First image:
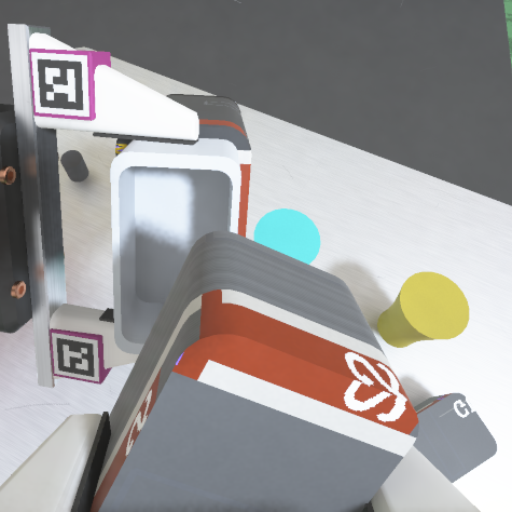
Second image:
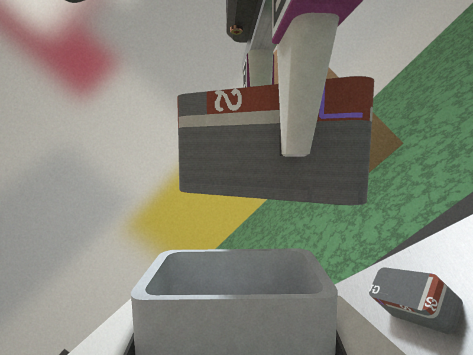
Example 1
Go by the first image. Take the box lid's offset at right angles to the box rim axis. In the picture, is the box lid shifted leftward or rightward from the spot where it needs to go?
It's shifted rightward.
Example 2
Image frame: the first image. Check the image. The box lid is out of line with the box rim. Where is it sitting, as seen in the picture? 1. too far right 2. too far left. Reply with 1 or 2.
1
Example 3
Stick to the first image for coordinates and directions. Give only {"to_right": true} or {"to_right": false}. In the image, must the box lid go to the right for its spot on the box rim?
{"to_right": false}
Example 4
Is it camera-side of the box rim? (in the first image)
No.
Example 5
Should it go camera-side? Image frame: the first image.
Yes.
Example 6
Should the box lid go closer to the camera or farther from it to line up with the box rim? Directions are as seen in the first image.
Closer
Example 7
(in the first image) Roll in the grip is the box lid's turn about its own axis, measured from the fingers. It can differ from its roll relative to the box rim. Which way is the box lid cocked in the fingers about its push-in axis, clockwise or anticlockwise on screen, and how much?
clockwise, 27°
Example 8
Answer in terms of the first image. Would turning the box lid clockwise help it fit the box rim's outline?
No.
